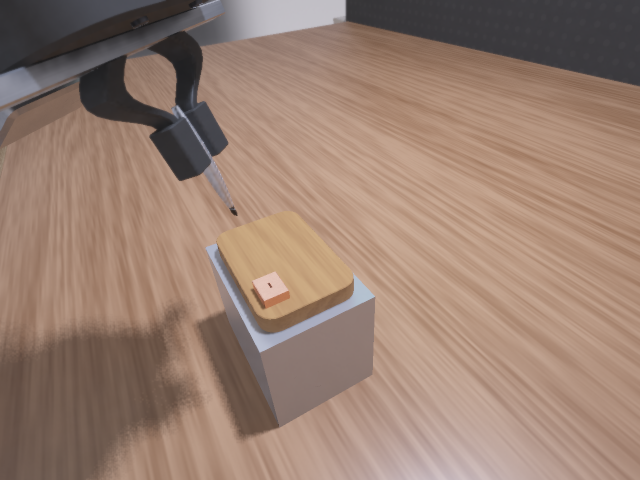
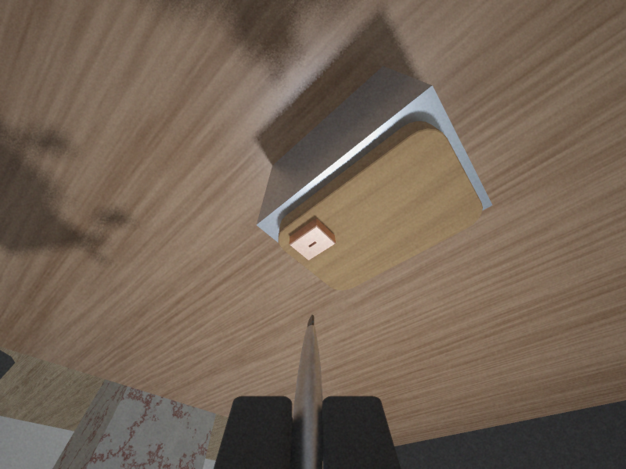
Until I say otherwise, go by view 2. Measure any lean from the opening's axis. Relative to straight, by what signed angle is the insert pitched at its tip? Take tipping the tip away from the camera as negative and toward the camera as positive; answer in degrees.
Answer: -15.1°

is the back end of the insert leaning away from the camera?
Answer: no

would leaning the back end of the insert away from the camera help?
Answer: yes

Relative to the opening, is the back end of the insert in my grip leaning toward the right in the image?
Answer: No

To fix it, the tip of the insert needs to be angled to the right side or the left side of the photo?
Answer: It needs to be angled to the left side.

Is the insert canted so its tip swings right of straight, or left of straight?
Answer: Right

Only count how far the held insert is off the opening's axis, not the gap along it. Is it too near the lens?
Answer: Yes

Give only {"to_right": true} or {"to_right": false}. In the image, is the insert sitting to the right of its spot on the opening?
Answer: {"to_right": false}

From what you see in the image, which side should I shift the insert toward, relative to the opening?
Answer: The right
